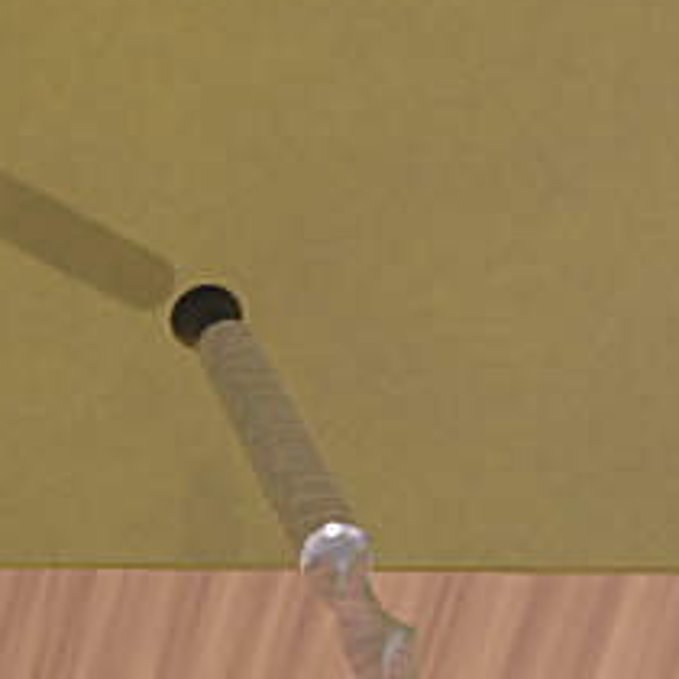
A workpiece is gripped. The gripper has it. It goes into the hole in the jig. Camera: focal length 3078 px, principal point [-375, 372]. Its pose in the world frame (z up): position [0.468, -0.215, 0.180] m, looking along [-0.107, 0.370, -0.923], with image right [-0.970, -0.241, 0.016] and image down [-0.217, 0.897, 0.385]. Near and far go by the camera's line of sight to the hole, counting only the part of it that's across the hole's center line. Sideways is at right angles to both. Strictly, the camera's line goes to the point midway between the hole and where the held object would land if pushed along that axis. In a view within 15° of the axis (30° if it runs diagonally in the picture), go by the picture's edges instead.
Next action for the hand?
It's lined up and straight, so guide it straight in.
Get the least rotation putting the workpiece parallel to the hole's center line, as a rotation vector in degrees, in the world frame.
[0, 0, 0]
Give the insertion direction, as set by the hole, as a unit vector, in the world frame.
[0.00, 0.00, -1.00]
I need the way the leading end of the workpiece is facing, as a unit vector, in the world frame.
[0.00, 0.00, -1.00]
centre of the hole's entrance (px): [206, 317]
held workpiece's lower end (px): [226, 346]
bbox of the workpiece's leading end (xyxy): [195, 318, 257, 374]
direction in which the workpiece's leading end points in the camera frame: [-0.02, -0.38, 0.92]
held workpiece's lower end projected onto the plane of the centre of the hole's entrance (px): [210, 316]
